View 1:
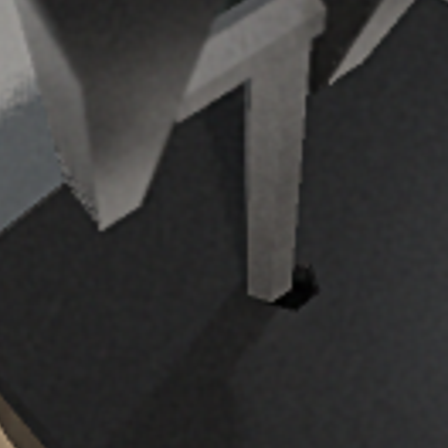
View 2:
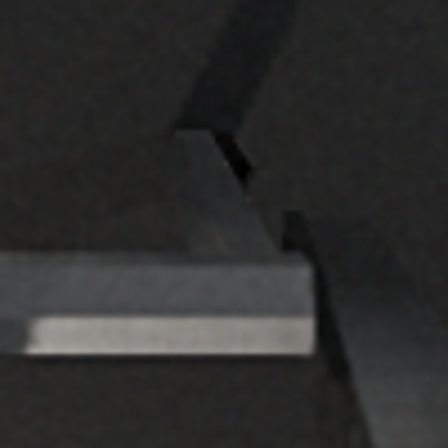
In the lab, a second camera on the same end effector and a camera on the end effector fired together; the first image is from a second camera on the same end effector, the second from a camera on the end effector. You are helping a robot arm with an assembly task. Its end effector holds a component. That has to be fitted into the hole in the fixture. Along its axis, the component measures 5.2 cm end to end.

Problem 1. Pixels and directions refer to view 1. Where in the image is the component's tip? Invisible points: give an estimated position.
(266, 281)
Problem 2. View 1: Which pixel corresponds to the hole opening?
(287, 282)
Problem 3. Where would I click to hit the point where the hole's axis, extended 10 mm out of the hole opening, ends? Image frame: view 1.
(287, 243)
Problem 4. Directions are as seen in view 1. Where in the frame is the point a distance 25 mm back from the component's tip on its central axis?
(271, 167)
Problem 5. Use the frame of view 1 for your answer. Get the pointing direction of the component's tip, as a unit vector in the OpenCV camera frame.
[0.16, 0.58, 0.80]
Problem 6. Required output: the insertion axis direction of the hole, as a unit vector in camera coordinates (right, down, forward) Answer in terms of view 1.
[0.20, 0.55, 0.81]
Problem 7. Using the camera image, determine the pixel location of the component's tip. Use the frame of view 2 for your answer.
(192, 158)
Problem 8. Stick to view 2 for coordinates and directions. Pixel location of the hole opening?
(215, 170)
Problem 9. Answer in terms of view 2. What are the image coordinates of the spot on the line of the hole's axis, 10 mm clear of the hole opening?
(221, 192)
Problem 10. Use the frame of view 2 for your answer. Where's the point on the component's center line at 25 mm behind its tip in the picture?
(219, 218)
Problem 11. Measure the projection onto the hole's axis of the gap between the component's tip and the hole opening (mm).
1.1
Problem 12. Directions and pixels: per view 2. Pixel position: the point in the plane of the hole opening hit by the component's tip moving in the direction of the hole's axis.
(191, 156)
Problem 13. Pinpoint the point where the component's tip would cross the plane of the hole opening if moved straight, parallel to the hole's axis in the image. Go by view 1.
(266, 285)
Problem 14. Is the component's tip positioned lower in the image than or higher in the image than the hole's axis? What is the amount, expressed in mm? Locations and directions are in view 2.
1.3 mm higher
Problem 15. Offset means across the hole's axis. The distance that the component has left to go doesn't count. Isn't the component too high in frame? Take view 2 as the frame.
Yes
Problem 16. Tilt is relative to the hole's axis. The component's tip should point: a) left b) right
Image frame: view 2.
b
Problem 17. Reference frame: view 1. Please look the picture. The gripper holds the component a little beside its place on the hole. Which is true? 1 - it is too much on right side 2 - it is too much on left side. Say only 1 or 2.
2
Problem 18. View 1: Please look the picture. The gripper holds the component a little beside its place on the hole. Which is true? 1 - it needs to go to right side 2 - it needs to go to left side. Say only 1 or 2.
1
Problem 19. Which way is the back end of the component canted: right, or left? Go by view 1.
It's canted right.
